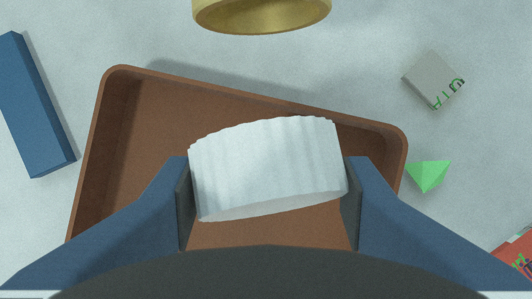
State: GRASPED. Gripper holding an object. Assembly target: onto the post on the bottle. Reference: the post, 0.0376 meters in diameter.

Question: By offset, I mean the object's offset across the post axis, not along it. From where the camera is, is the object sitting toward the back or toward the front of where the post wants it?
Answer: back
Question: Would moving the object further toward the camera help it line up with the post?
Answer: Yes
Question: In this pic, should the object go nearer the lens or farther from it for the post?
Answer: Nearer
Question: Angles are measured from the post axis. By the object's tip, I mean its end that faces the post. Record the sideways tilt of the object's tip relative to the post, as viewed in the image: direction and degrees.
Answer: Left, 7°
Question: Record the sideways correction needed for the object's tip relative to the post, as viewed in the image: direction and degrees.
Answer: Right, 7°
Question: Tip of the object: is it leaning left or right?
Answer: Left.
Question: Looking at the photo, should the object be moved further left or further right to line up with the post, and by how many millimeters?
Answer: Further right, 2.5 mm
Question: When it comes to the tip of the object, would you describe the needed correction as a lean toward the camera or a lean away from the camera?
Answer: Toward
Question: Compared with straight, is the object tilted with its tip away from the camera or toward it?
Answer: It's tilted with its tip away from the camera.
